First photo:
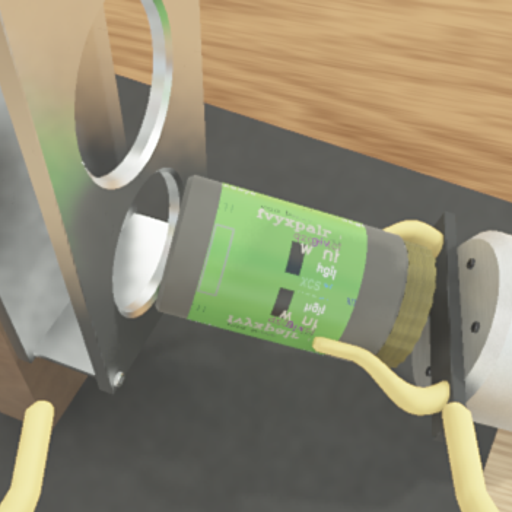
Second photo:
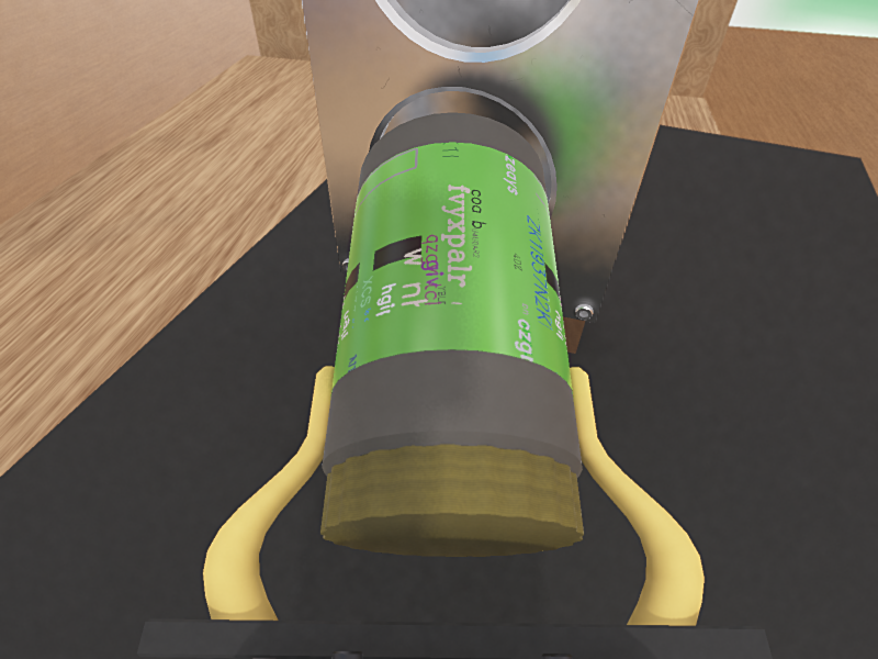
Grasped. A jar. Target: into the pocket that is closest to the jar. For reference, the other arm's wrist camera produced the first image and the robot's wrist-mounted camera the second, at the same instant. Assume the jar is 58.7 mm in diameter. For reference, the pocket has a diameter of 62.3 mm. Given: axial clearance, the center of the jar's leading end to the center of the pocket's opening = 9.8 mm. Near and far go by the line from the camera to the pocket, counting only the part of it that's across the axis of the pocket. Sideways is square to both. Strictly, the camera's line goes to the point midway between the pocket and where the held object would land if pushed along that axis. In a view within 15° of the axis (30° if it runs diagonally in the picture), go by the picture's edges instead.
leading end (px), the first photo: [171, 242]
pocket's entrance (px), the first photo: [152, 244]
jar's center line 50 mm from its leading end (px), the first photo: [284, 274]
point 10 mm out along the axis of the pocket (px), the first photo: [172, 251]
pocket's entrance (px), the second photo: [458, 187]
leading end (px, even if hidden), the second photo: [451, 187]
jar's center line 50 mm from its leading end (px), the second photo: [451, 319]
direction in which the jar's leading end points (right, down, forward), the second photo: [0.01, -0.86, 0.52]
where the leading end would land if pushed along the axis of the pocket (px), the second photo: [458, 173]
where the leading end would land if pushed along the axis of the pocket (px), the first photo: [150, 236]
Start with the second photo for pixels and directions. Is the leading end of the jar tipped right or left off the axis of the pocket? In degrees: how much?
left, 19 deg
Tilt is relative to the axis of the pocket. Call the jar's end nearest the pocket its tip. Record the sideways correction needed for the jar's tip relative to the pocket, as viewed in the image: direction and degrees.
Right, 19°
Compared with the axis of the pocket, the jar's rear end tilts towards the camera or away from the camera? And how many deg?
away, 8 deg
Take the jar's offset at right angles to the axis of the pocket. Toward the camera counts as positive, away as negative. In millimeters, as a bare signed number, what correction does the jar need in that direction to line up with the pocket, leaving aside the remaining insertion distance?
-4.8
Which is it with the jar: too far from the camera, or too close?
Too close to the camera, 4.8 mm.
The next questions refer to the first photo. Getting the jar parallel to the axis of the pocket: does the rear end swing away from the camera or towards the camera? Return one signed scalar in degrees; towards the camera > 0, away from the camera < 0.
21
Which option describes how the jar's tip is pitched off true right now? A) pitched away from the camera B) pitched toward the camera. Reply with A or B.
B
